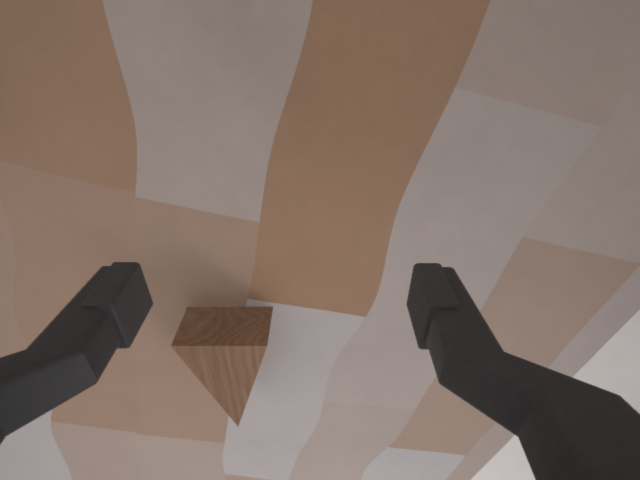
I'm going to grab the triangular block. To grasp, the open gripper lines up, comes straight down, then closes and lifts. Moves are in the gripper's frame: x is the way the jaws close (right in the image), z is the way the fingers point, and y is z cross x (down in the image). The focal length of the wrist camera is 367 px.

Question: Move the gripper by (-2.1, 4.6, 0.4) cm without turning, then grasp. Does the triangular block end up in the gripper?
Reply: No
